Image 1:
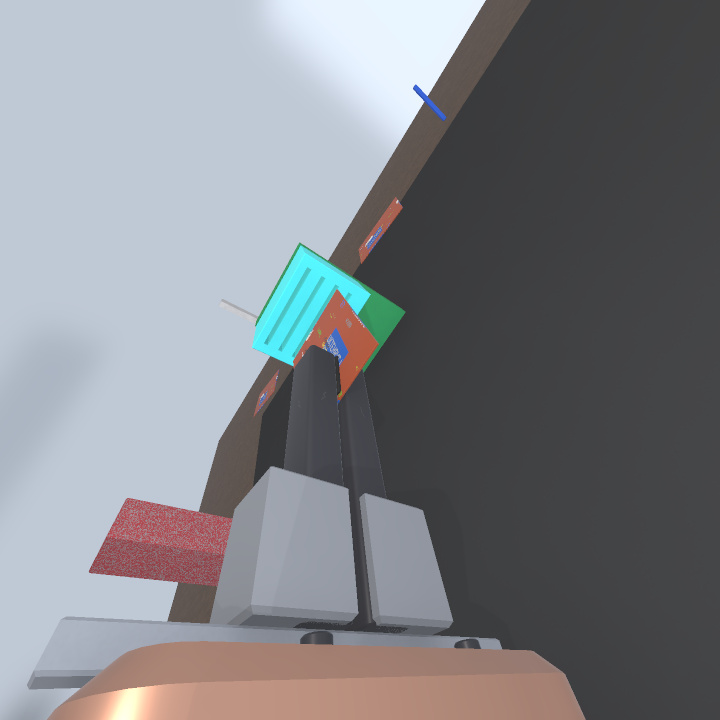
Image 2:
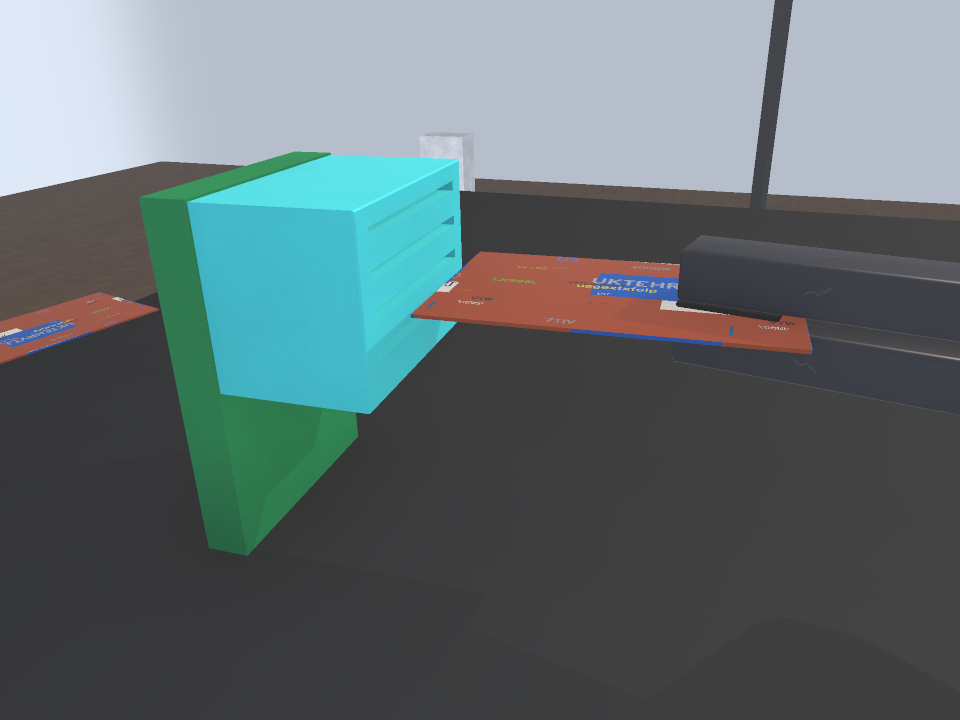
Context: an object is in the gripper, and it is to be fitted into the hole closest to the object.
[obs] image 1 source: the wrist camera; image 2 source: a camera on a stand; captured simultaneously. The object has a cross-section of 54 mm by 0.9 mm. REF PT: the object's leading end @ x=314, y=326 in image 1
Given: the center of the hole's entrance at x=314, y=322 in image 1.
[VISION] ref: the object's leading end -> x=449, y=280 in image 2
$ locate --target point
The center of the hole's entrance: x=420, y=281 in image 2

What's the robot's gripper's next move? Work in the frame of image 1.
It's lined up and straight, so slide it straight in.
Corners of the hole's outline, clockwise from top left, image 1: x=335, y=284, x=339, y=286, x=295, y=358, x=291, y=356
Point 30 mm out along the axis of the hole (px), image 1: x=319, y=340
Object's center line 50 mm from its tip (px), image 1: x=325, y=360
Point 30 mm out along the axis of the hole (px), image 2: x=530, y=290
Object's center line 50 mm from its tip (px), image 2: x=643, y=295
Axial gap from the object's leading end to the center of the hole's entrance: 8.2 mm
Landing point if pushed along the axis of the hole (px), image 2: x=419, y=278
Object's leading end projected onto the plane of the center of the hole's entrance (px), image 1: x=313, y=322
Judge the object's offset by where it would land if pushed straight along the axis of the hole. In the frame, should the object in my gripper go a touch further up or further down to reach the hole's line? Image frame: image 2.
down
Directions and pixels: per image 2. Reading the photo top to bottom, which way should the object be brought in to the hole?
Toward the bottom
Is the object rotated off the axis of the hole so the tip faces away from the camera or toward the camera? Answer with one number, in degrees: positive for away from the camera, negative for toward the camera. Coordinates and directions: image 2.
0
